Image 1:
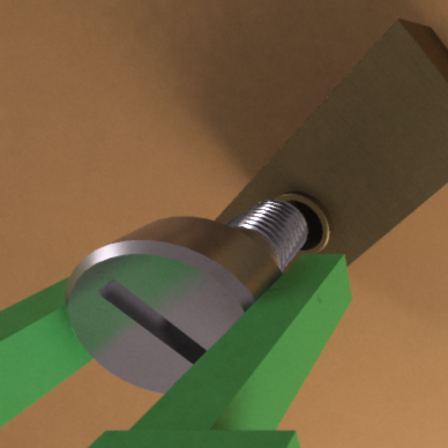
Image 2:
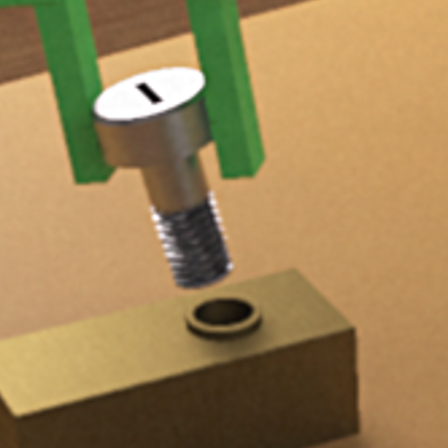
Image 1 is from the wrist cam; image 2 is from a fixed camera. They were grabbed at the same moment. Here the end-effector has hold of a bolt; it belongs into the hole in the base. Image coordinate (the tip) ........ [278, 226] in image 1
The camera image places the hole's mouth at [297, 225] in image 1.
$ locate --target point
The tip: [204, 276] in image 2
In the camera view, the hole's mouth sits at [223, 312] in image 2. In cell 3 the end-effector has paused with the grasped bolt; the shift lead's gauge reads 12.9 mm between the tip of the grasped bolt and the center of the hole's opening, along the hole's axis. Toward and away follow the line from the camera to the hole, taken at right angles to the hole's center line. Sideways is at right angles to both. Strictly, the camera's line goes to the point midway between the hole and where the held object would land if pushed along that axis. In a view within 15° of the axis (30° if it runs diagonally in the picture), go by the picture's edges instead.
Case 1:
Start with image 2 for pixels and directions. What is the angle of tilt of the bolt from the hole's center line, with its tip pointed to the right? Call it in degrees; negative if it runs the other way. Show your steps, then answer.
Tip at [204, 276]
50 mm back along its center line: [151, 100]
If it were straight, that would be at [192, 98]
The difference has a component of 41.5 px to the left
At about 4.09 px/mm, that's 41.5 / 4.09 = 10.1 mm
Its tail end leans asin(10.1 / 50) = 12° that way, so its tip points to the right
Final answer: 12
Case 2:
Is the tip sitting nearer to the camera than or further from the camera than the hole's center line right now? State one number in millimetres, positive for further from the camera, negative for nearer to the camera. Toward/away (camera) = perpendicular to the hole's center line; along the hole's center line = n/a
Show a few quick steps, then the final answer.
Image 2: tip at [204, 276], hole at [223, 312]
Image 1: tip at [278, 226], hole at [297, 225]
Let g be the gap along the axis, d the offset away from image 2's camera, and s the offset to the right in image 2
s ≈ -4.2 mm
In image 2 it looks 9.6 mm out along the axis: 0.88 g + 0.48 d = 9.6
In image 1 it looks -2.6 mm across the axis (down is positive): 0.98 d - 0.22 s = -2.6
Solving: g = 12.9 mm, d = -3.6 mm
Final answer: -3.6
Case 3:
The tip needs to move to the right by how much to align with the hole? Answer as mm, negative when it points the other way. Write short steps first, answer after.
Tip at [204, 276], hole at [223, 312]
Gap along the axis ≈ 12.9 mm
Pushed straight in, it lands at [207, 319]
Its miss has a component of 16.4 px to the left
Scale that way ≈ 3.89 px/mm
Offset = 16.4 / 3.89 = 4.2 mm
Final answer: 4.2
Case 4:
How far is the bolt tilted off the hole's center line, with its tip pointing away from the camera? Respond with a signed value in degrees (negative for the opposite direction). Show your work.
If it were straight, the bolt would be seen about 62° from end-on
It's seen about 66° from end-on
Its tail end leans 66 - 62 = 4° further from the camera, so its tip points nearer to the camera
Final answer: -4
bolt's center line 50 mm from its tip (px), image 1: [172, 323]
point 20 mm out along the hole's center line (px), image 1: [257, 252]
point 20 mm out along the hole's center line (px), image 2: [219, 244]
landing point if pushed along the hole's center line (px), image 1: [302, 211]
